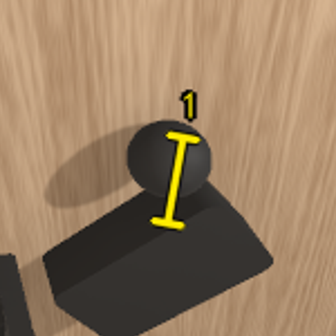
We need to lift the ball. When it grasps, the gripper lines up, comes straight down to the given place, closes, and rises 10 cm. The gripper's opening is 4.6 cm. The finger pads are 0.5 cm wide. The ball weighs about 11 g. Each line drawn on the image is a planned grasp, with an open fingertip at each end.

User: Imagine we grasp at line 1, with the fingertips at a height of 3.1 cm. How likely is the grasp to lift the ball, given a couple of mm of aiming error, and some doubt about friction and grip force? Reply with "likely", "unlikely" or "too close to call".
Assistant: unlikely
